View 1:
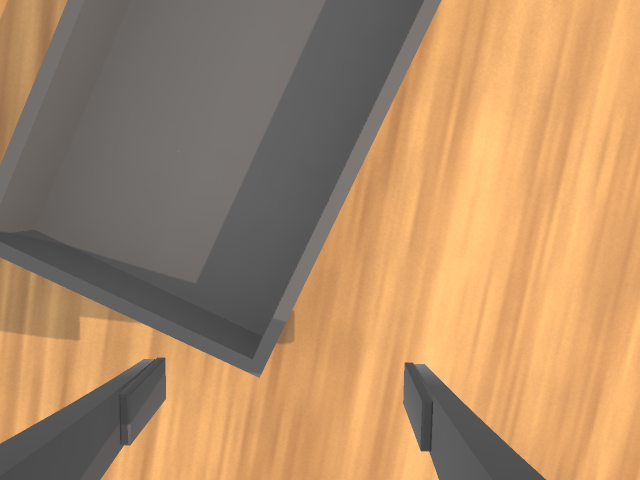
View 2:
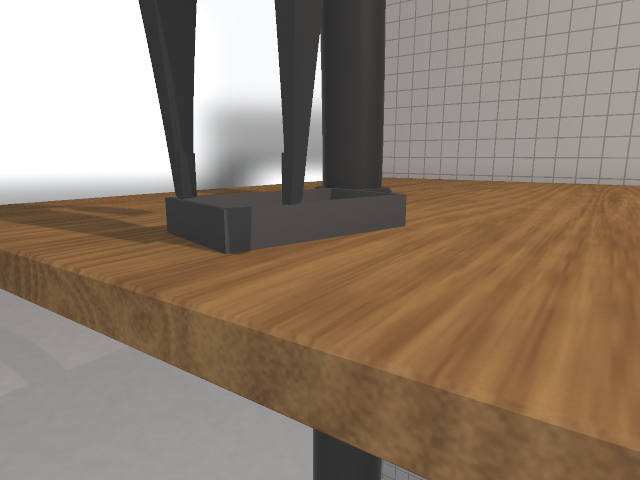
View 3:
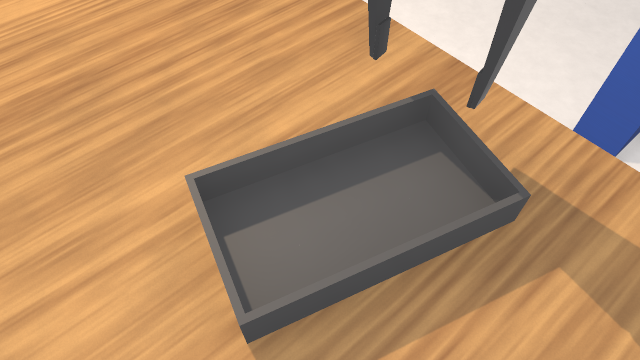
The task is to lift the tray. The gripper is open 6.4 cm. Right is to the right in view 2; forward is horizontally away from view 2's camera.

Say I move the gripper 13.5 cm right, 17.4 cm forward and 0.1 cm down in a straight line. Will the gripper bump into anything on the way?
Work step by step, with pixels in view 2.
Path of the gripper's tip: [236, 200] to [414, 183]
Height above the table: 3.0 cm to 3.0 cm
Nothing is in the way.
Answer: No
